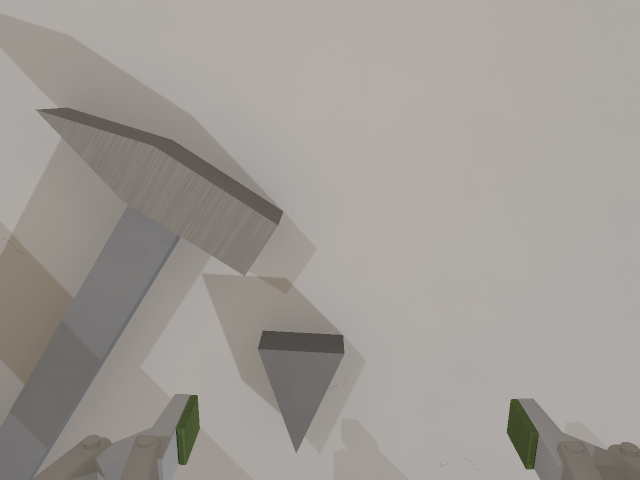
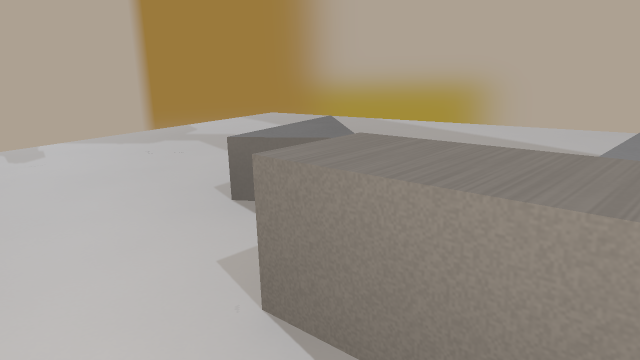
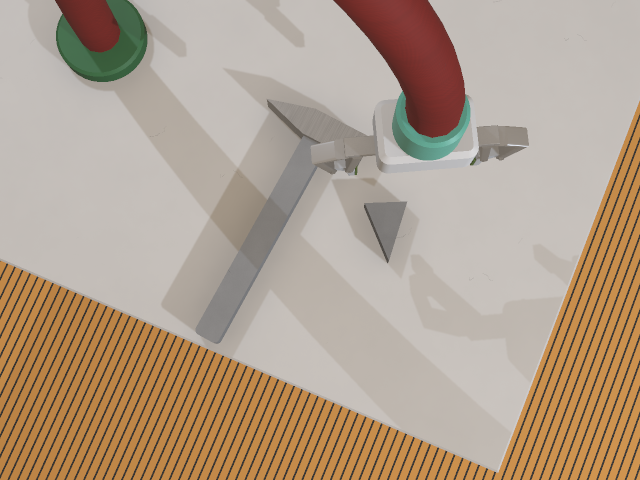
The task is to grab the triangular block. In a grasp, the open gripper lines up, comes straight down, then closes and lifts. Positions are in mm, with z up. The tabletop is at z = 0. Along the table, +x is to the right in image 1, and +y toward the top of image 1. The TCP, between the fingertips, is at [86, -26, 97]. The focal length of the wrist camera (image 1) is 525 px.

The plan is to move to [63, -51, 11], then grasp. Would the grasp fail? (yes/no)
no
